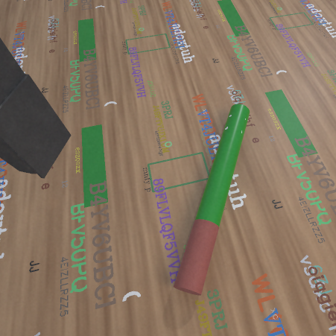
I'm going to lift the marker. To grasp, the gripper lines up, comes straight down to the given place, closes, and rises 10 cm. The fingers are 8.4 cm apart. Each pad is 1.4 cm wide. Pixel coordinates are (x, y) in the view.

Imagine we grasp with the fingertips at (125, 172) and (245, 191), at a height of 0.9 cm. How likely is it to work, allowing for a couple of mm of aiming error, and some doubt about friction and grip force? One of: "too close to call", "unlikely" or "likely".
too close to call
